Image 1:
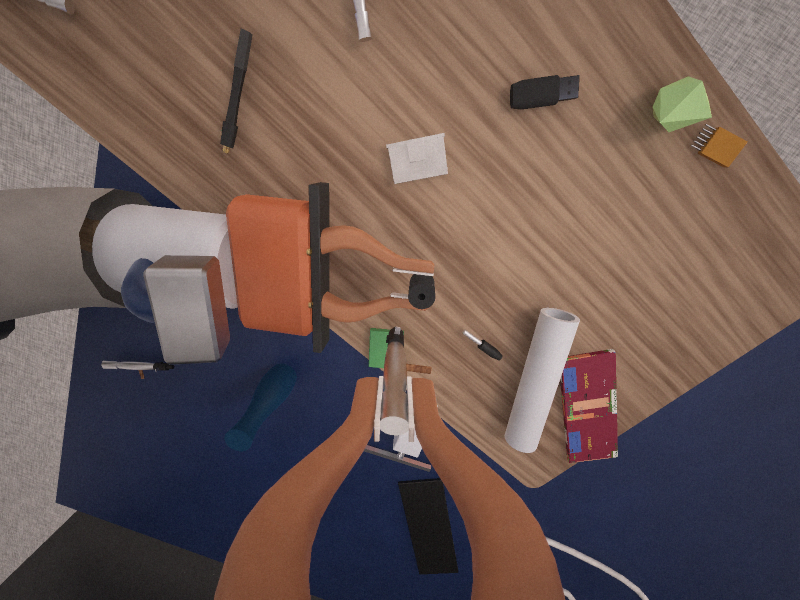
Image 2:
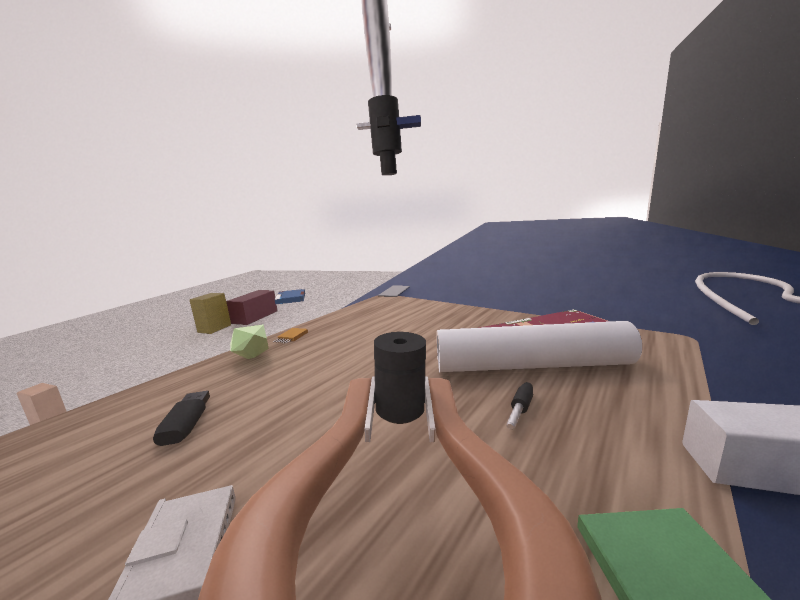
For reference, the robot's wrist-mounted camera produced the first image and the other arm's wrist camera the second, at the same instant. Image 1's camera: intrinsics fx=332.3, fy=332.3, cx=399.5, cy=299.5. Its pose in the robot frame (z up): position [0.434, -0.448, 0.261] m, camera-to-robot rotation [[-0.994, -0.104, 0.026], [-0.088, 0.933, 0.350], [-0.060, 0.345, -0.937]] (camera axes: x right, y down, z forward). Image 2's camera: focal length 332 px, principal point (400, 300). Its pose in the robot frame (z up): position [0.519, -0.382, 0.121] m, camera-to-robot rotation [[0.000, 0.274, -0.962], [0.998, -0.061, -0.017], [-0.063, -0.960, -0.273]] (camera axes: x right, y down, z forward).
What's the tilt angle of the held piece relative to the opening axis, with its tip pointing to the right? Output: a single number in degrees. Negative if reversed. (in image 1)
-3.7
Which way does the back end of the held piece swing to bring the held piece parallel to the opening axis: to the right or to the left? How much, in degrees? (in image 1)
3.7 degrees left
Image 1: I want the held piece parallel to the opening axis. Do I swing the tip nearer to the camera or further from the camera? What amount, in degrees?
4.8 degrees nearer
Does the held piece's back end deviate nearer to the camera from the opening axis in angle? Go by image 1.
yes
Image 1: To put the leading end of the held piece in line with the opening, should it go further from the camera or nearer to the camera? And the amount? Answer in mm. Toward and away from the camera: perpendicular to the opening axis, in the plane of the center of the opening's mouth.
2.7 mm further
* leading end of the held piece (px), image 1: (396, 330)
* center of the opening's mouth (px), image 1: (421, 296)
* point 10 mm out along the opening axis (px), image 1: (421, 304)
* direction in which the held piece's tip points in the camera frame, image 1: [0.00, -0.33, 0.94]
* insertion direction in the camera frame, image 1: [0.07, -0.40, 0.91]
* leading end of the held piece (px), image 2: (389, 174)
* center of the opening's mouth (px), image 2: (399, 341)
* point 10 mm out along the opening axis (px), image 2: (399, 309)
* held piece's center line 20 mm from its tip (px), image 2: (380, 76)
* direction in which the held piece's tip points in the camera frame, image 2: [0.08, 0.97, 0.21]
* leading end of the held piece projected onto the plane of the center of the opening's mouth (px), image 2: (390, 358)
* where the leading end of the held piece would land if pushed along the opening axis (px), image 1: (402, 290)
